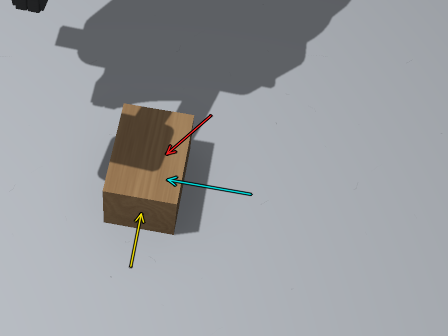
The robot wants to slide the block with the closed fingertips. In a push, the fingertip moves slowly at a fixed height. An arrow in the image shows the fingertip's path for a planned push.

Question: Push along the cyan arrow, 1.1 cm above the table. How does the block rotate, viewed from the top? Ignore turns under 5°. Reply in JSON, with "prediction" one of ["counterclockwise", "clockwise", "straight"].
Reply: {"prediction": "straight"}
